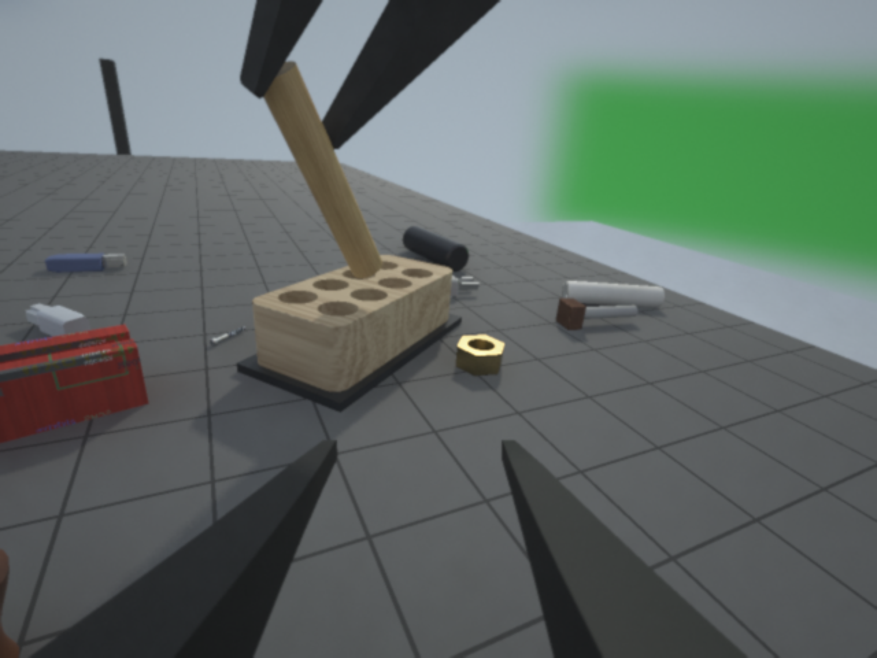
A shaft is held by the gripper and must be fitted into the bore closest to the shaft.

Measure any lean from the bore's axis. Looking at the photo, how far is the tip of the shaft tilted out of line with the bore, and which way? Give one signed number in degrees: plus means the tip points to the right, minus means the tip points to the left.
21°
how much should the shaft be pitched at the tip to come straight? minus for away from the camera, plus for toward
+21°
